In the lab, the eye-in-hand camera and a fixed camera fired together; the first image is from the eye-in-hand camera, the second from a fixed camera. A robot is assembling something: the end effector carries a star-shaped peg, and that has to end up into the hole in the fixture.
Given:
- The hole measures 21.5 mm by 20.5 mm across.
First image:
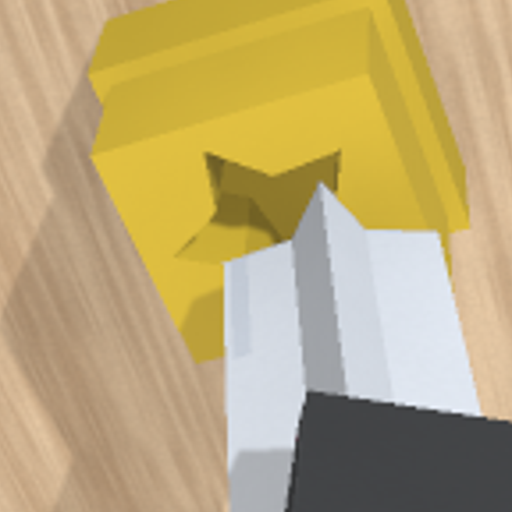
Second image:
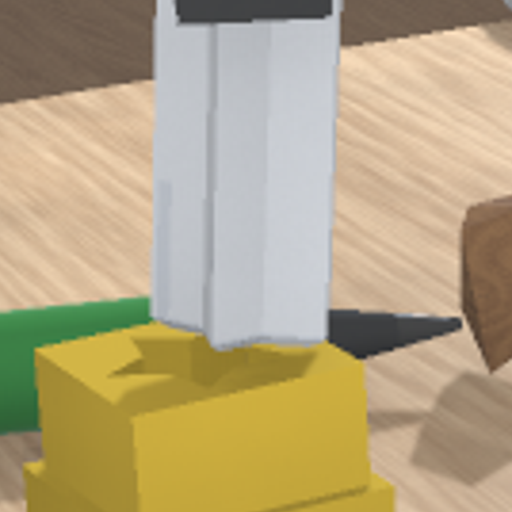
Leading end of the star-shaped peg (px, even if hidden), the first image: [333, 269]
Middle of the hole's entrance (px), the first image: [275, 228]
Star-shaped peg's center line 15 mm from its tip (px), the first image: [345, 360]
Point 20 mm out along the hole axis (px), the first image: [264, 353]
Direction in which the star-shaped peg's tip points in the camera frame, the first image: [-0.09, -0.53, 0.84]
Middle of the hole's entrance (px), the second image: [196, 355]
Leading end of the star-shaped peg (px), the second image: [248, 331]
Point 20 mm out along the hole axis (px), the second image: [183, 187]
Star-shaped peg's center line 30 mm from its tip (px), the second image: [255, 69]
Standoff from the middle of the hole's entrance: 3.2 mm
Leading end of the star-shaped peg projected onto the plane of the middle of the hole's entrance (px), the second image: [250, 358]
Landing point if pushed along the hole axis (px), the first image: [334, 250]
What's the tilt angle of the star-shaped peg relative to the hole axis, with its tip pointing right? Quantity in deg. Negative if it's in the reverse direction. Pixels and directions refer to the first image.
-5
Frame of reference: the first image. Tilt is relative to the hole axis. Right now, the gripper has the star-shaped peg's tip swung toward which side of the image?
Left
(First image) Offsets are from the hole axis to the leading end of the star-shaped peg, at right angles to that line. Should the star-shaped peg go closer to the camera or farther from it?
Closer
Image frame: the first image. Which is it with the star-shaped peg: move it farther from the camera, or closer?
Move it closer to the camera, 2.2 mm.
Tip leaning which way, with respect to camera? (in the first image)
Away from the camera.
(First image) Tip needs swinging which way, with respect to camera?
Toward the camera.
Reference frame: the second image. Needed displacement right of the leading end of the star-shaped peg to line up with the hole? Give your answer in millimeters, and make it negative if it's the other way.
-6.1
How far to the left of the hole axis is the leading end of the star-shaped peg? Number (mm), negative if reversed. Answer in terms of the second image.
-6.1
